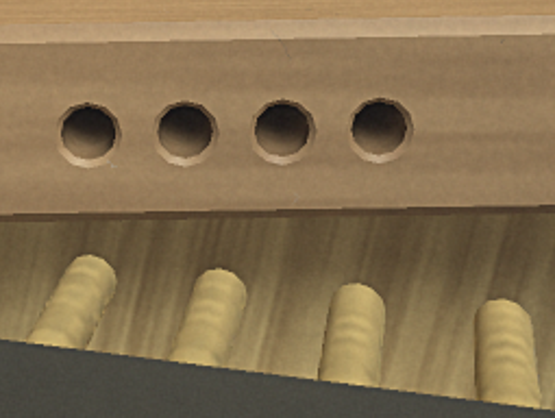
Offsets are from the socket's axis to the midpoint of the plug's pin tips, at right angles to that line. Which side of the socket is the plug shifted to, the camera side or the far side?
The far side, 1.0 mm.

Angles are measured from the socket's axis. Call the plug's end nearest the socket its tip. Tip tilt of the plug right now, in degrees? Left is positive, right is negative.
-14.7°

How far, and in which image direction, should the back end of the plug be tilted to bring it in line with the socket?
14.7° to the right

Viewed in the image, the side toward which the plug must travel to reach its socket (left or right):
Left

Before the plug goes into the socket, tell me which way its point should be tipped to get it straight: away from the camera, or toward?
Away

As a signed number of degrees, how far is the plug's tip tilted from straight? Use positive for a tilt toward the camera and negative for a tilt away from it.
+2.9°
